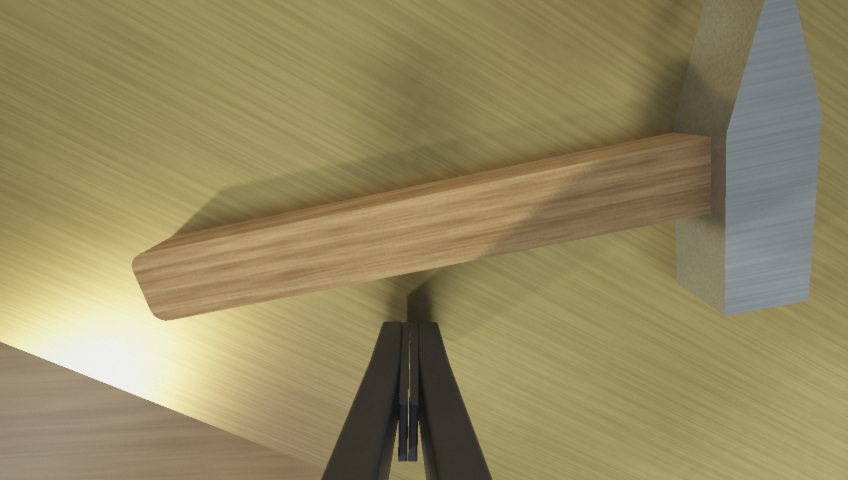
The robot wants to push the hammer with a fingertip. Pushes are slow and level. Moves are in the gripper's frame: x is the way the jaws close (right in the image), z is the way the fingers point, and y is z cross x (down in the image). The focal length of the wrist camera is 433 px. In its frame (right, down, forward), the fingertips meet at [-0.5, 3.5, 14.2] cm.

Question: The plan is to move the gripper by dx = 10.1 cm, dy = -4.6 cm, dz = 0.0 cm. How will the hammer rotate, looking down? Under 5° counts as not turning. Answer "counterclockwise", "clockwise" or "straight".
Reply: counterclockwise

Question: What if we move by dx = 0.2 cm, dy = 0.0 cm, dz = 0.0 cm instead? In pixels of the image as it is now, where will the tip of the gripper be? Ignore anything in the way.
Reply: [414, 345]

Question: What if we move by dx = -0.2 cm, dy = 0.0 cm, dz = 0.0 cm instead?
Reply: [402, 345]

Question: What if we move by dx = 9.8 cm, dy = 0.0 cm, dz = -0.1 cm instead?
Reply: [703, 349]

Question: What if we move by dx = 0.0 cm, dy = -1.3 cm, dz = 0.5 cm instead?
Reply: [410, 304]
